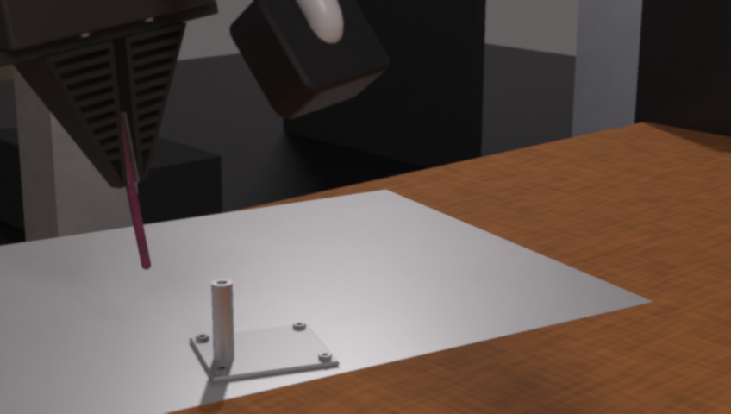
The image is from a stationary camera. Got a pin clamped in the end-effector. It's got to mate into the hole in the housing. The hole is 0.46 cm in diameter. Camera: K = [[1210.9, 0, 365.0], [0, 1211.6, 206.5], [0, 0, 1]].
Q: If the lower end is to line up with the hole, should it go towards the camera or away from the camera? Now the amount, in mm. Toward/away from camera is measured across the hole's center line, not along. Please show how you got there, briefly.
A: Lower end at (147, 269), hole at (221, 282)
Gap along the axis ≈ 11.2 mm
Pushed straight in, it lands at (148, 292)
Its miss has a component of 7.1 px towards the camera
Scale that way ≈ 0.71 px/mm
Offset = 7.1 / 0.71 = 10.0 mm
So: Away, 10.0 mm

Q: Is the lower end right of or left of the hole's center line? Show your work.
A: Lower end at (147, 269), hole at (221, 282)
Gap along the axis ≈ 11.2 mm
Pushed straight in, it lands at (148, 292)
Its miss has a component of 74.1 px left
Scale that way ≈ 2.21 px/mm
Offset = 74.1 / 2.21 = 33.5 mm
So: Left

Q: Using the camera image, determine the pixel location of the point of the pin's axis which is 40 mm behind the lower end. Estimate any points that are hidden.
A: (130, 184)

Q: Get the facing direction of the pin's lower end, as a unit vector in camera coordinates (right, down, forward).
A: [0.14, 0.95, 0.27]
